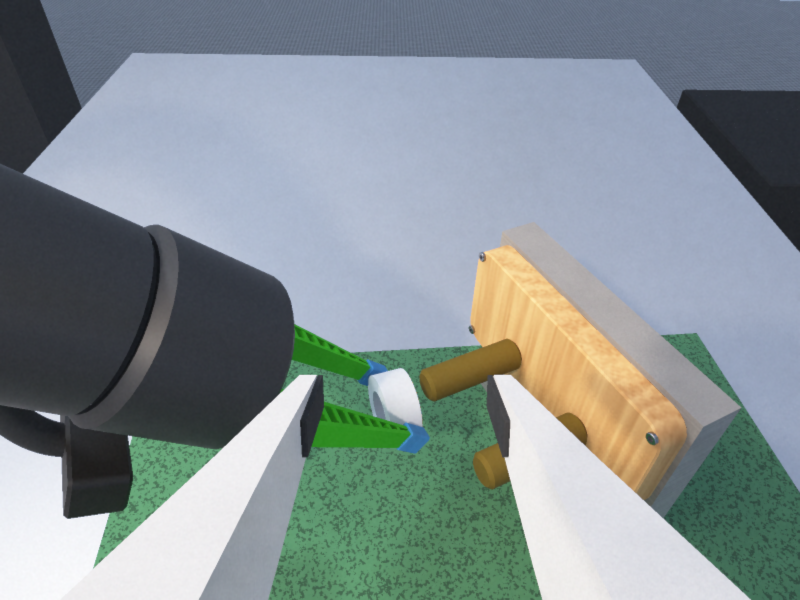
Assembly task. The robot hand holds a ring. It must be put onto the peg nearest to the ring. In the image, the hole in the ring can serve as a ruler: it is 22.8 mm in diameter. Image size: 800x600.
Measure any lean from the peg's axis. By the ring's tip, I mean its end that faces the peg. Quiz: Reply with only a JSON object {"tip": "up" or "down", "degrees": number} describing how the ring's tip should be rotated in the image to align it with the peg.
{"tip": "up", "degrees": 5}
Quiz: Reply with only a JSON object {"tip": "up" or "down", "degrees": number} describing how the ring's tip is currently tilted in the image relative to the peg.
{"tip": "down", "degrees": 5}
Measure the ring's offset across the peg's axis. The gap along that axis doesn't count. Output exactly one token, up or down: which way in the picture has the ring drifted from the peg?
down
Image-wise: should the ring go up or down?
Up
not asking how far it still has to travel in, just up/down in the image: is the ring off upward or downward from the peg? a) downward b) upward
a
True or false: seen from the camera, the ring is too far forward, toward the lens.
False
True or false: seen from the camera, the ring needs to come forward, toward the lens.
True
